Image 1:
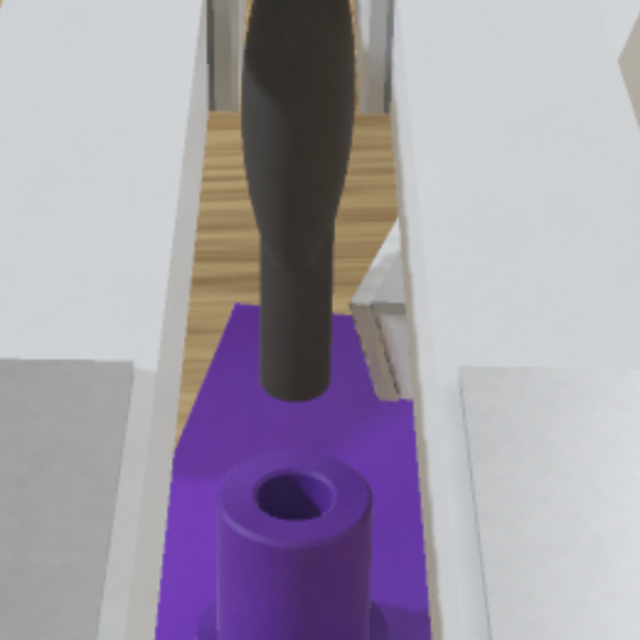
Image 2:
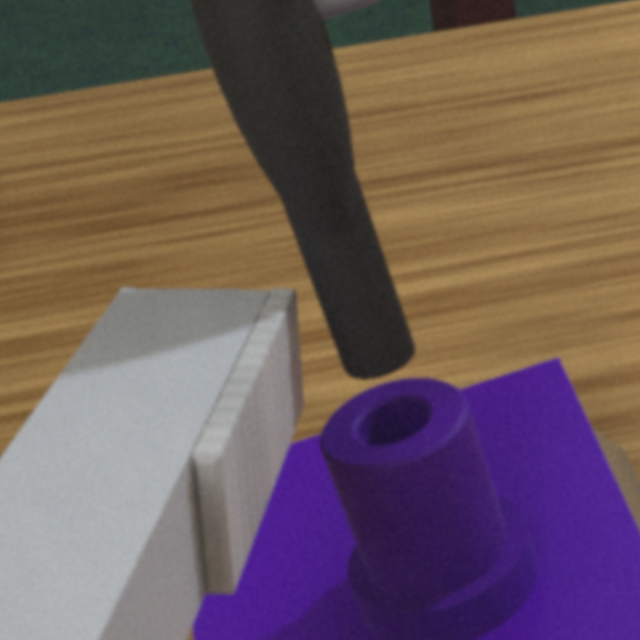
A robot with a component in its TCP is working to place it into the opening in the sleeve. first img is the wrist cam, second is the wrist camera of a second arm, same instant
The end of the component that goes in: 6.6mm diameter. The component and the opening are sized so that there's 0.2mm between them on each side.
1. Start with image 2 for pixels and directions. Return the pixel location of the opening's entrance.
(392, 419)
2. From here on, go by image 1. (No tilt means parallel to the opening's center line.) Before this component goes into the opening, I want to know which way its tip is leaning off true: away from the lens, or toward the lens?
Away from the lens
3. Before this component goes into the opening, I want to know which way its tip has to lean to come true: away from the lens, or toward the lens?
Toward the lens
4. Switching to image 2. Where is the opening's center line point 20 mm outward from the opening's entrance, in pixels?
(328, 235)
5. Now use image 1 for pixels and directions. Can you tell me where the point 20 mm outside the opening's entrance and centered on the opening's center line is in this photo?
(296, 303)
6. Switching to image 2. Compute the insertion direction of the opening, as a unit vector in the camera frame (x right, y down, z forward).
[0.22, 0.78, 0.58]
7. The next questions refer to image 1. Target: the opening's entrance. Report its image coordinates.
(294, 493)
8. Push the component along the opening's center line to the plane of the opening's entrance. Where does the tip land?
(294, 464)
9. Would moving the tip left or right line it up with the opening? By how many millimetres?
right, 0.1 mm
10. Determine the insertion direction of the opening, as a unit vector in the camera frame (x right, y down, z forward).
[0.00, 0.94, 0.35]
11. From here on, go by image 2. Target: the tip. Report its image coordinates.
(380, 360)
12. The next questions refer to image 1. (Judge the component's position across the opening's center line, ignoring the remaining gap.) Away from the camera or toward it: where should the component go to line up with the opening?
Toward it
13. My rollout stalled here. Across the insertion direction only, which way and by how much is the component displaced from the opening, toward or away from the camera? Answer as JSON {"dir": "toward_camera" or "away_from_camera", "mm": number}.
{"dir": "away_from_camera", "mm": 4.6}
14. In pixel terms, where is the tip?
(294, 381)
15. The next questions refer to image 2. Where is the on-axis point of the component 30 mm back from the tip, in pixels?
(266, 38)
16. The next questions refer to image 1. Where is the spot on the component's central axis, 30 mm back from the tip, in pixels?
(298, 93)
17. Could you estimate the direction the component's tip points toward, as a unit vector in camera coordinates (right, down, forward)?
[0.00, 0.91, 0.41]
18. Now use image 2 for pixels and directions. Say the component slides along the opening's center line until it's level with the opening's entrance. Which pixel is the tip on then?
(408, 442)
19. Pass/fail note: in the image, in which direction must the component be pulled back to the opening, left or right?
Left
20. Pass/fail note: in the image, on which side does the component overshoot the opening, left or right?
Right
